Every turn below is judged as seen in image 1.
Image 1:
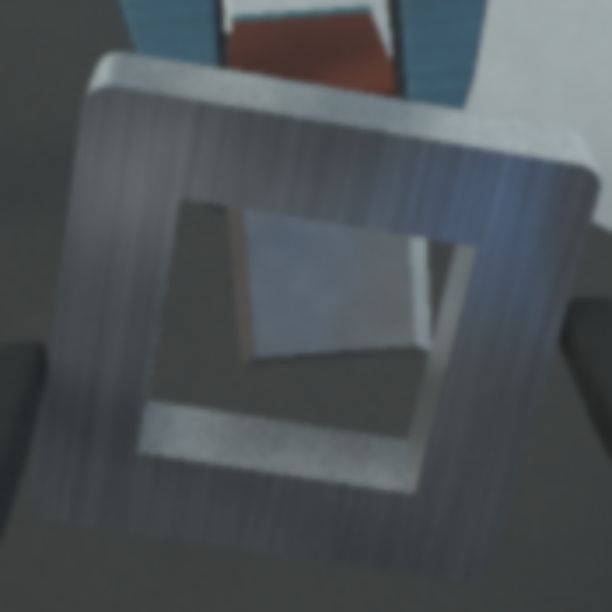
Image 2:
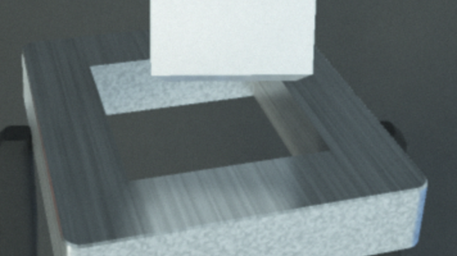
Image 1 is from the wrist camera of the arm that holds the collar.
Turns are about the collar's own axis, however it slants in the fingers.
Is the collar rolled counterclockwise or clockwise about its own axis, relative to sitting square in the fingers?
Clockwise
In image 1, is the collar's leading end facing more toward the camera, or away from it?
Away
